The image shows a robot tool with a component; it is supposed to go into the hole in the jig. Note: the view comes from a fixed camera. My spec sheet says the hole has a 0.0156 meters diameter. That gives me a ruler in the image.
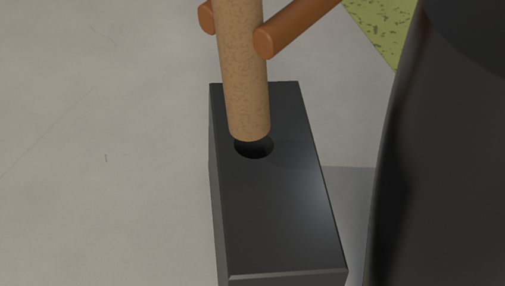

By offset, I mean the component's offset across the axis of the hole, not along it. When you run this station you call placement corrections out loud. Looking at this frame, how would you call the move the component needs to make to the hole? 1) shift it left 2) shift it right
2
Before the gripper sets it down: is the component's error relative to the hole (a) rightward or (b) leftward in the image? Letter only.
b
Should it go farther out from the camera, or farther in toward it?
Farther out from the camera, 3.9 mm.
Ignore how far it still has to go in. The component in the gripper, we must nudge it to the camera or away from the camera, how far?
Away from the camera, 3.9 mm.
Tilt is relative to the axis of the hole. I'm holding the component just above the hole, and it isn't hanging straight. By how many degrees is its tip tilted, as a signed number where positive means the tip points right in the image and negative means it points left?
7°
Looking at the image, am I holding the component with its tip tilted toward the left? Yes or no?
No
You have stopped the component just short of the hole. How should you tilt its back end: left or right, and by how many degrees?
Right, 7°
